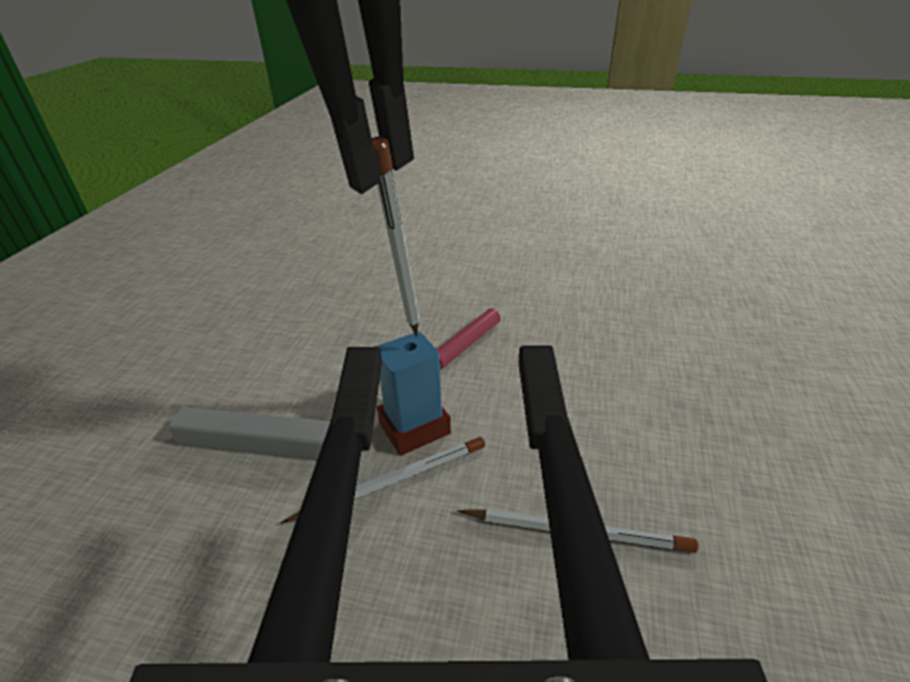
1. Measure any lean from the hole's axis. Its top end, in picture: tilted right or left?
left
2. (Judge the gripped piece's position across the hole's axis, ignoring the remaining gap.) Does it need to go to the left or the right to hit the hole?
left
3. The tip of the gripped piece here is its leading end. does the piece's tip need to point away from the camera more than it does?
no
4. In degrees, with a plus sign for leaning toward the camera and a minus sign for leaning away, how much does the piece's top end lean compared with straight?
+17°
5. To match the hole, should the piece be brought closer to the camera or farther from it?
Farther
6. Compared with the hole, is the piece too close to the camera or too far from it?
Too close
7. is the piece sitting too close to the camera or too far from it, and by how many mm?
too close to the camera, 5 mm
